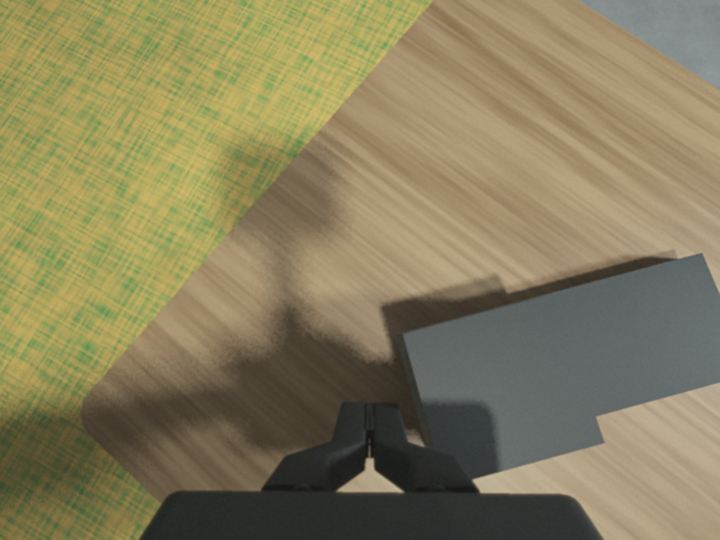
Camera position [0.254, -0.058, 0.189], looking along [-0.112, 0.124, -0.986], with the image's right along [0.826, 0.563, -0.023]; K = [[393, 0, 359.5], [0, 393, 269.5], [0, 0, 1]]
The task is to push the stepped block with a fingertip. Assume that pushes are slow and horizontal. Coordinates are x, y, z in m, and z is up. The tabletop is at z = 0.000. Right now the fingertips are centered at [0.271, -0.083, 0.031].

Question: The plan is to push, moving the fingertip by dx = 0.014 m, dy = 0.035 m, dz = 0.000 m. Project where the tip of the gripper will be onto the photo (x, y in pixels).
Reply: [450, 359]

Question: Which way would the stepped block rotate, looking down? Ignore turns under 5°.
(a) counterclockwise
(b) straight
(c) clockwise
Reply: c

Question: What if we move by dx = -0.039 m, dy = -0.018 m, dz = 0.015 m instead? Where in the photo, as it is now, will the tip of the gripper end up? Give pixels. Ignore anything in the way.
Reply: [249, 400]

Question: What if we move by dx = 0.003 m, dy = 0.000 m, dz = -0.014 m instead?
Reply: [374, 413]
